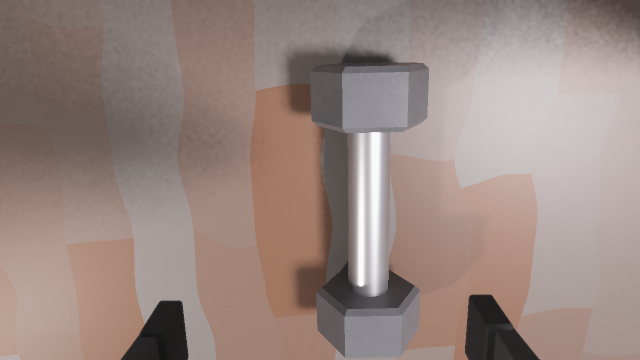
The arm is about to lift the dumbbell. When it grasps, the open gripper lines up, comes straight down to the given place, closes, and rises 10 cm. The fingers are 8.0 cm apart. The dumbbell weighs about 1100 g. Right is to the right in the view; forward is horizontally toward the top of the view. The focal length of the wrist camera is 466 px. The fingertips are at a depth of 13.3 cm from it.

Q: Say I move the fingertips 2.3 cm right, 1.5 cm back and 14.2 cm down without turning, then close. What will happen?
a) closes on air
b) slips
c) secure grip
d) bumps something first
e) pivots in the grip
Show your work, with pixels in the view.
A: Open fingertips: (293, 210) and (429, 207)
Their height above the table: 2.6 cm
Way in: clear.
The fingers overlap it by 1.4 cm from their tips.
Width at the pads: 2.3 cm
Once gripped, the pads press on it head-on.
Weight: about 1100 g
Center of mass: (368, 209), 0.1 cm horizontally from the middle of where it's gripped
The pads can hold that.
Answer: c

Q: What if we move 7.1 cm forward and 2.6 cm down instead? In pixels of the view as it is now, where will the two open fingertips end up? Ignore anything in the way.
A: (191, 70) and (460, 64)

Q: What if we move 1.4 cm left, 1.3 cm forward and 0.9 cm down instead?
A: (142, 272) and (413, 267)
